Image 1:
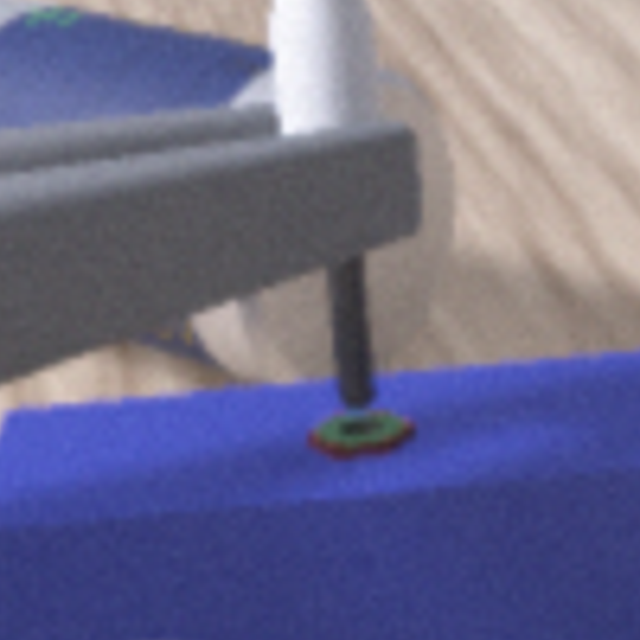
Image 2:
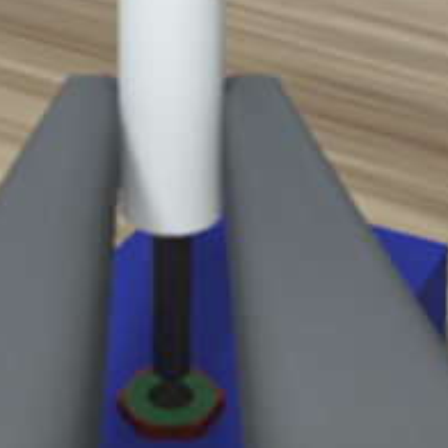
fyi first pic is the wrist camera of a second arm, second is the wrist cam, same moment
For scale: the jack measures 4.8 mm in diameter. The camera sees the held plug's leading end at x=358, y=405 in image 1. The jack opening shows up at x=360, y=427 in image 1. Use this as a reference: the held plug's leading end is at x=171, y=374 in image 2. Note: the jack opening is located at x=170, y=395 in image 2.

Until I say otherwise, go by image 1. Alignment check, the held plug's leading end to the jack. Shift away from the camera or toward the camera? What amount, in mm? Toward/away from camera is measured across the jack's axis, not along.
Away, 0.1 mm
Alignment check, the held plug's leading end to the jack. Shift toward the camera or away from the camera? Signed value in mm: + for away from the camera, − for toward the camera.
0.1
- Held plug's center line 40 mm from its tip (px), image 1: x=322, y=24
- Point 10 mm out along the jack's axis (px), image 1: x=352, y=335
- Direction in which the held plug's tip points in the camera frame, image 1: [0.08, 0.97, 0.22]
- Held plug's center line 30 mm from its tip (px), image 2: x=171, y=93
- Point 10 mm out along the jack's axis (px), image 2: x=170, y=305
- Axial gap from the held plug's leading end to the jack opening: 2.5 mm
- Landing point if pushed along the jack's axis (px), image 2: x=171, y=396
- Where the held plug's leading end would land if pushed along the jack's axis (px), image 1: x=360, y=428
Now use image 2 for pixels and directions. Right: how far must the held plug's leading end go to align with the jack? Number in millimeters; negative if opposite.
-0.1
